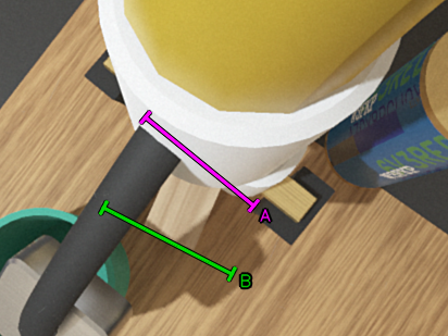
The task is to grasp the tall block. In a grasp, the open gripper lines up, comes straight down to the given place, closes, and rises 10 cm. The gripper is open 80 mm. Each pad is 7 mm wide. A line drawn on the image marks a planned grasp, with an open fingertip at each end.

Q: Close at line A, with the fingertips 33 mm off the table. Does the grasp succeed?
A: Yes
